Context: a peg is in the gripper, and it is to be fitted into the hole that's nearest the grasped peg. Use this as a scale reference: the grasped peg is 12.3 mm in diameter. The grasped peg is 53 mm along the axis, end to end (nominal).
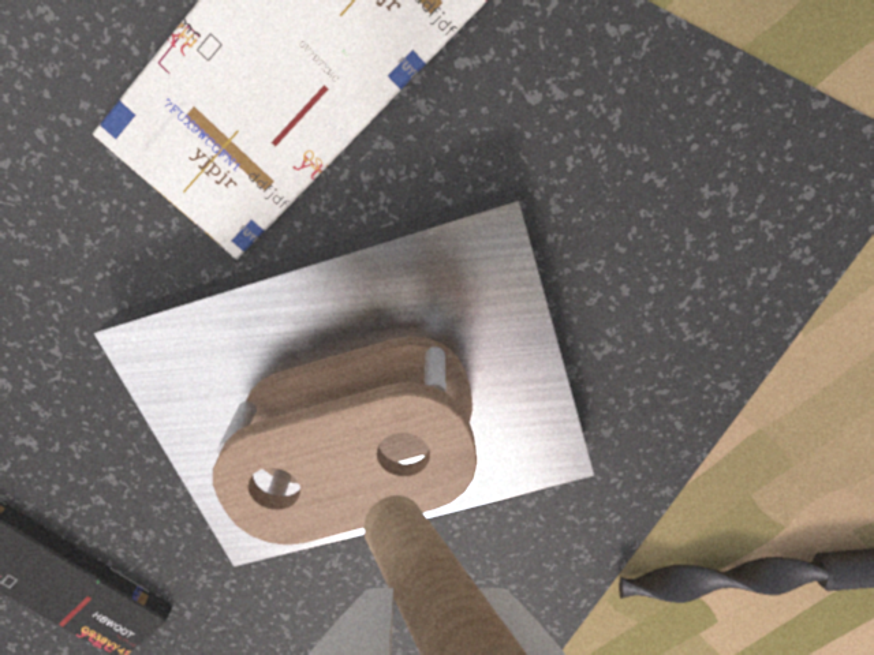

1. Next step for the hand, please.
Tilt the peg's tail end 16° left and 20° away from the camera, pivoting on its tip. Shift the peg 0.9 mm right. Then push it straight in.

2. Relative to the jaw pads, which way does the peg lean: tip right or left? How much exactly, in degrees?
17° left

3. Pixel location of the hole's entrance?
(403, 454)

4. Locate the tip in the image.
(393, 524)

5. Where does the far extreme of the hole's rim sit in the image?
(401, 476)

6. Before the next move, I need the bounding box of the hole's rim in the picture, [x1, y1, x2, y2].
[376, 432, 430, 476]

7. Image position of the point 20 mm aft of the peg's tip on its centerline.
(421, 570)

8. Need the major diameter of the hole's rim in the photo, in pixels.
54

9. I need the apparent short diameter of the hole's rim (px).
44

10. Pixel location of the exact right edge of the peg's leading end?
(422, 523)

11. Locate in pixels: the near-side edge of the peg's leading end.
(393, 495)

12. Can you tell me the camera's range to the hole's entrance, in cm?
15.9 cm

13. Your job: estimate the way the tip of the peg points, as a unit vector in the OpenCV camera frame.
[-0.30, -0.12, 0.95]

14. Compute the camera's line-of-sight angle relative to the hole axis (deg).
36

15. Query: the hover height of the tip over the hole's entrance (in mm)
23.4

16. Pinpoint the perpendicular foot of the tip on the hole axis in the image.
(398, 524)

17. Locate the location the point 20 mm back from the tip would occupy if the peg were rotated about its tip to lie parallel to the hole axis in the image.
(387, 604)

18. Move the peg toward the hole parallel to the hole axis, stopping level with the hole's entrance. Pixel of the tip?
(399, 454)
